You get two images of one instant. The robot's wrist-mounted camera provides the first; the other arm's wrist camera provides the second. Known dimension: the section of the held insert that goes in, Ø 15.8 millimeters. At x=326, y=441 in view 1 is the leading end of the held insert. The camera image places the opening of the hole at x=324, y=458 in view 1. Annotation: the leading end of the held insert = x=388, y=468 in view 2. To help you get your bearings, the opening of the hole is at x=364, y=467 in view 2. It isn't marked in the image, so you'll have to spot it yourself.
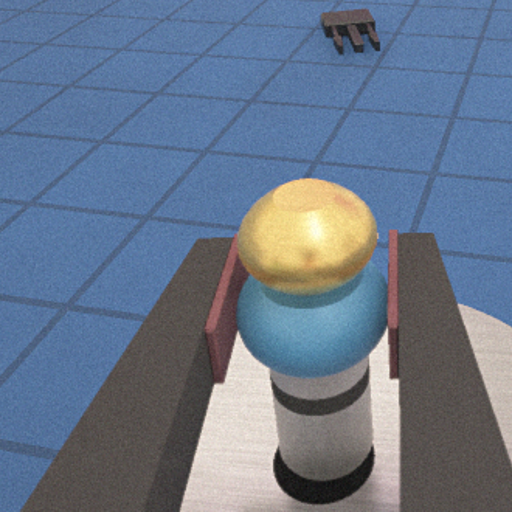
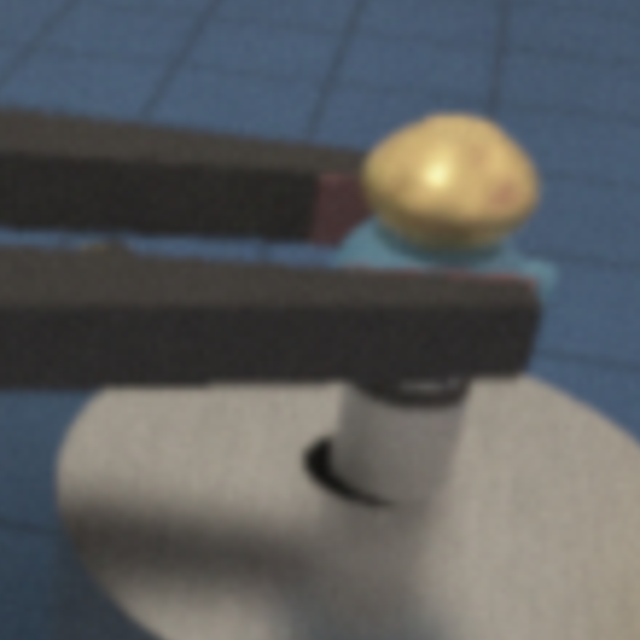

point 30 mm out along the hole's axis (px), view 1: x=310, y=318
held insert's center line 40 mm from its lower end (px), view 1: x=309, y=248
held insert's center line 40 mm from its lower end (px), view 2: x=445, y=202
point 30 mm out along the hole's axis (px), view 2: x=401, y=274
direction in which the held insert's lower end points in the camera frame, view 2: [0.00, 0.83, 0.56]
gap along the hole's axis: 0.0002 m
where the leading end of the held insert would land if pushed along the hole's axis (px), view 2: x=388, y=469
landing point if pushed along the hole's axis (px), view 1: x=326, y=442
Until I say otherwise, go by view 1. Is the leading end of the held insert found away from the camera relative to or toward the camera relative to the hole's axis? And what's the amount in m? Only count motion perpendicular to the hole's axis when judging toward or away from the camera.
away, 0.0030 m
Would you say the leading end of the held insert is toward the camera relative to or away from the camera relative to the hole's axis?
away
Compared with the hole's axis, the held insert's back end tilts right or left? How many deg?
right, 0.2°
